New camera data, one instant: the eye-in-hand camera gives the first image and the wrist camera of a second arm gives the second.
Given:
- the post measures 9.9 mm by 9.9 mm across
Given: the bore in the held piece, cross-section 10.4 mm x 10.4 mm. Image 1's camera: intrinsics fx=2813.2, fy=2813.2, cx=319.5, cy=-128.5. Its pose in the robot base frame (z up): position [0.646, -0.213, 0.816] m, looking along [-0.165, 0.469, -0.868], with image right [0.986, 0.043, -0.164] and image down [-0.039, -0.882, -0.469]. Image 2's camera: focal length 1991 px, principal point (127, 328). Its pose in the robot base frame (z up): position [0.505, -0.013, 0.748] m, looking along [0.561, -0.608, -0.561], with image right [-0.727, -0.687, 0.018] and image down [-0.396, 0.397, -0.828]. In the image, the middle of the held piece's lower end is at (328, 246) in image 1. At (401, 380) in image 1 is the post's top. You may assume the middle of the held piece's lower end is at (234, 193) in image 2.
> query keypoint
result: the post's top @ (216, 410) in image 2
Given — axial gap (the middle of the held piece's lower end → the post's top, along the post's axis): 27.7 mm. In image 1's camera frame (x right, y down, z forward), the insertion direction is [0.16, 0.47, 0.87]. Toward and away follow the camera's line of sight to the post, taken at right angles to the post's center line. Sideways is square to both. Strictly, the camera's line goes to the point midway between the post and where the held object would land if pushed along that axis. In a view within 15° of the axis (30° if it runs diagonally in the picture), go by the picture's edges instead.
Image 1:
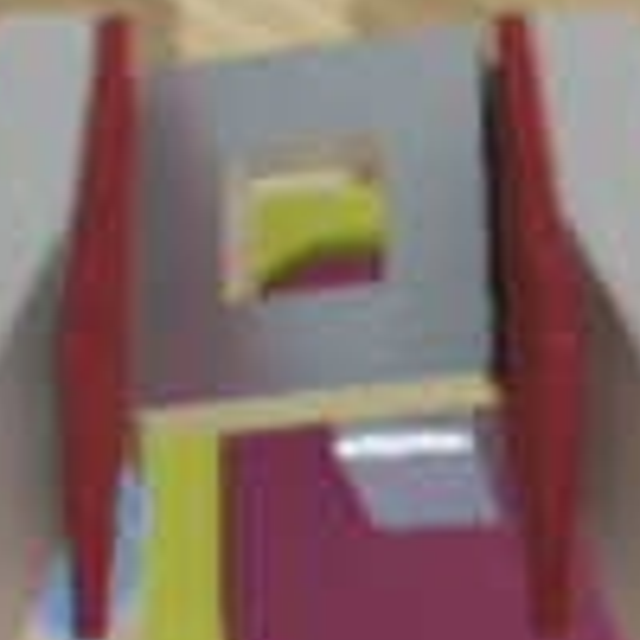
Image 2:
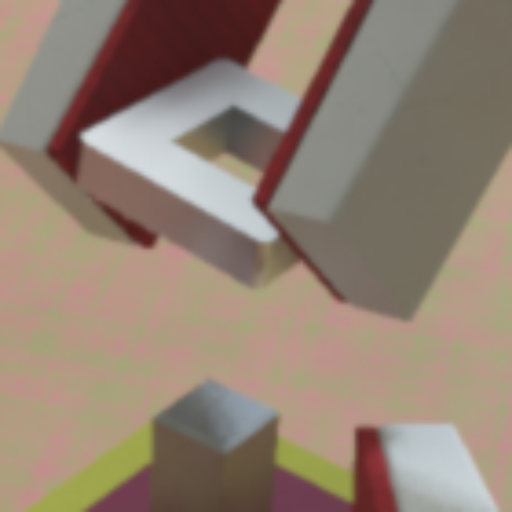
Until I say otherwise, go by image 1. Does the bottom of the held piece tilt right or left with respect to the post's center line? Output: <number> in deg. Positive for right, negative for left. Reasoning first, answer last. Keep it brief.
Bottom at (328, 246)
10 mm back along its center line: (282, 190)
If it were straight, that would be at (302, 188)
The difference has a component of 18.2 px left
At about 16.23 px/mm, that's 18.2 / 16.23 = 1.1 mm
Its tail end leans asin(1.1 / 10) = 6° that way, so its bottom points right
So: 6

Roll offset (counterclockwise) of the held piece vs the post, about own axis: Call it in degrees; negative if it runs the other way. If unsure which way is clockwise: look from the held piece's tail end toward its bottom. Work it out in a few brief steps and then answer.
Across its bottom, its midline runs from (157, 266) to (504, 224)
Matched to the post, that would run from (157, 266) to (504, 224)
So it's rolled about 0°
So: 0

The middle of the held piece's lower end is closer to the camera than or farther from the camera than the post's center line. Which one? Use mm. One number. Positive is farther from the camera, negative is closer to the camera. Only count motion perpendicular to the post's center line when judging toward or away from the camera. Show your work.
Image 1: bottom at (328, 246), post at (401, 380)
Image 2: bottom at (234, 193), post at (216, 410)
Let g be the gap along the axis, d the offset away from image 1's camera, and s the offset to the right in image 1
s ≈ -0.8 mm
In image 1 it looks 9.7 mm out along the axis: 0.34 g + 0.94 d + 0.01 s = 9.7
In image 2 it looks 22.0 mm out along the axis: 0.81 g - 0.57 d + 0.15 s = 22.0
Solving: g = 27.6 mm, d = 0.4 mm
So: 0.4

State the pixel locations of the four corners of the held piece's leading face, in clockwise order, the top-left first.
(159, 103), (495, 57), (513, 402), (155, 440)

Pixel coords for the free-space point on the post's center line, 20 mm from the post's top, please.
(359, 287)

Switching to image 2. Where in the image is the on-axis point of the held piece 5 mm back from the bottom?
(241, 152)

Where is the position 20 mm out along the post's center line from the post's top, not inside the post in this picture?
(224, 254)

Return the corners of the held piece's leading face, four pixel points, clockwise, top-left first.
(71, 186), (215, 104), (393, 200), (256, 294)

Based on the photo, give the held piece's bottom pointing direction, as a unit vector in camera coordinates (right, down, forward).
[-0.11, 0.78, 0.62]

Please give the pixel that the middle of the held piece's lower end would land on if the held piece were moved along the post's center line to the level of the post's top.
(222, 413)

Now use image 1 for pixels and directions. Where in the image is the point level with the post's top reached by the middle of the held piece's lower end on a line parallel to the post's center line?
(389, 379)

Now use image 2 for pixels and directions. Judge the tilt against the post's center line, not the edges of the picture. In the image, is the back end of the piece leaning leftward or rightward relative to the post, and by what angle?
Rightward, 6°

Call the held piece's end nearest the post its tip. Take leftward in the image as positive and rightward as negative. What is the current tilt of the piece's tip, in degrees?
6°
